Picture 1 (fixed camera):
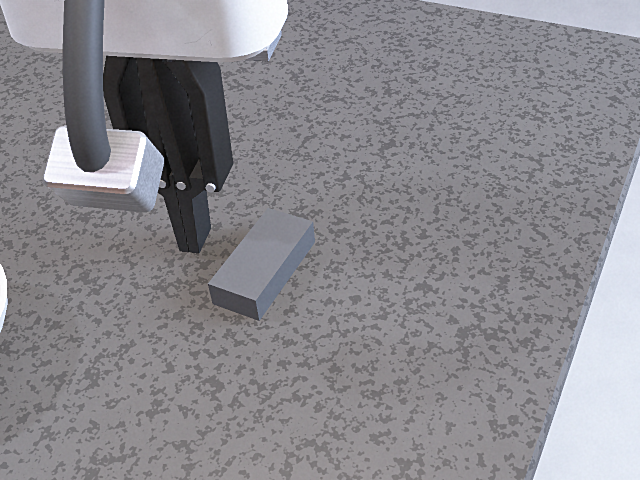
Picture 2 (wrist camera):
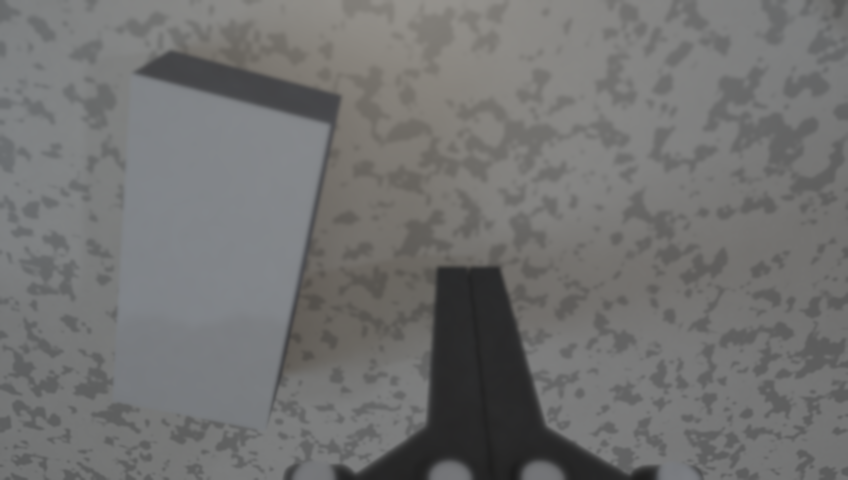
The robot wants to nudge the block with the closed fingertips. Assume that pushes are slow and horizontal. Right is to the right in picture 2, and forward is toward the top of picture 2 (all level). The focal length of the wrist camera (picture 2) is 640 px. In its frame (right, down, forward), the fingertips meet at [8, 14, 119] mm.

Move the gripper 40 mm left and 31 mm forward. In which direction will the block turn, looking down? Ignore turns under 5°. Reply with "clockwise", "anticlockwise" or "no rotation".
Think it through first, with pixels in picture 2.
The push goes from [466, 313] to [227, 156].
In picture 2, it goes mostly left.
The center of mass is at [221, 255]. Projected to the push's height, it's at [226, 246].
The push's line passes above the center of mass.
Pushing left, above the center of mass, turns it counterclockwise.
Answer: anticlockwise

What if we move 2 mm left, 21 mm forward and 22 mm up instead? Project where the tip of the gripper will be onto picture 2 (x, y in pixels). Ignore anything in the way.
[467, 279]
